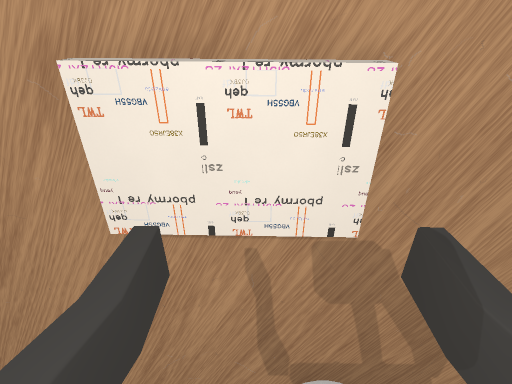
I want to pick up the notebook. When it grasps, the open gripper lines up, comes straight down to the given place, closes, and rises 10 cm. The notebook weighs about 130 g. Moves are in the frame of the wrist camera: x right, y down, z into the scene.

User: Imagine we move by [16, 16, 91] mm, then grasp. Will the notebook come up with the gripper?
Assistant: No.
